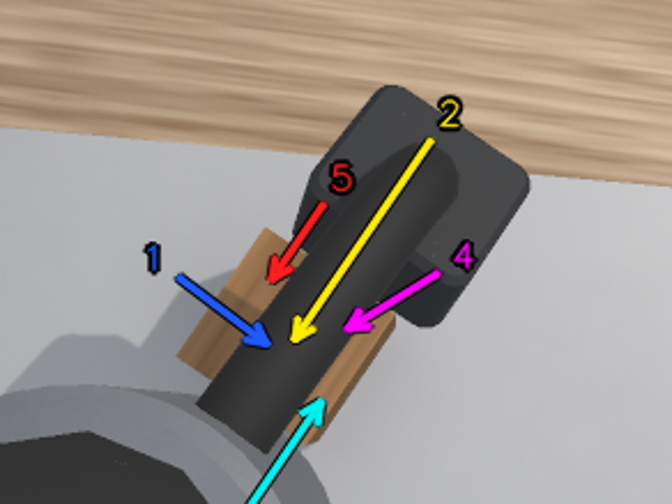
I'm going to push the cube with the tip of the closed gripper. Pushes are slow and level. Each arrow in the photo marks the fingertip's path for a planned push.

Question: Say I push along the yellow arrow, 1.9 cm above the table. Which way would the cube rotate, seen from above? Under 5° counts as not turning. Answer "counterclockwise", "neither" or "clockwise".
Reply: neither
